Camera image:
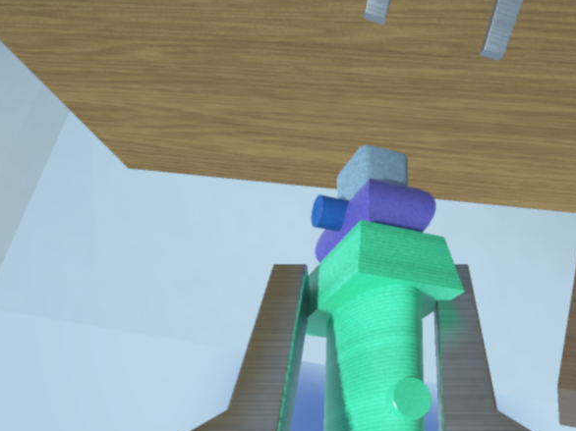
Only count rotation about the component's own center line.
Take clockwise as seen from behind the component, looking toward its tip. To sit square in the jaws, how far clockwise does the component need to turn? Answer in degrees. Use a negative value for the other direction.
-25.8
